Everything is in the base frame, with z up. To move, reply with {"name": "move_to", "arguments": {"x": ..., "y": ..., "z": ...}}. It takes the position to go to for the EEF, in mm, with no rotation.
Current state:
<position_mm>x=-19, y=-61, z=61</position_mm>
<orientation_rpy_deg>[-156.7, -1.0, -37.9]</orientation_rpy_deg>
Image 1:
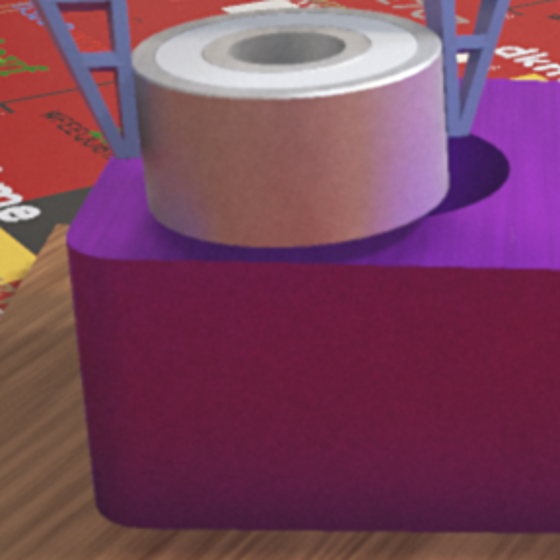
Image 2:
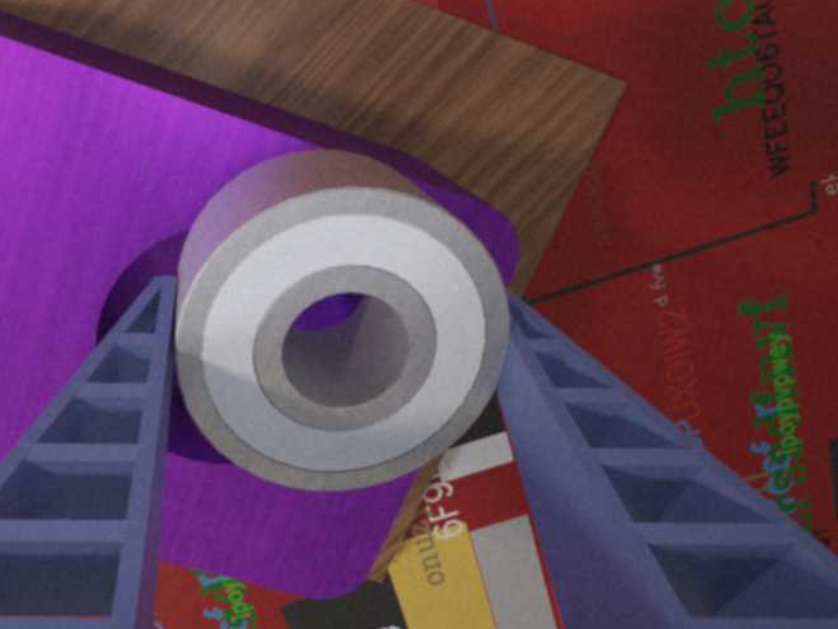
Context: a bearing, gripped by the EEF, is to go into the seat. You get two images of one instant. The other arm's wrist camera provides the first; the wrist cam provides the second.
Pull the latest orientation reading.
[-156.7, -1.0, -37.9]
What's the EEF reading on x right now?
-19 mm
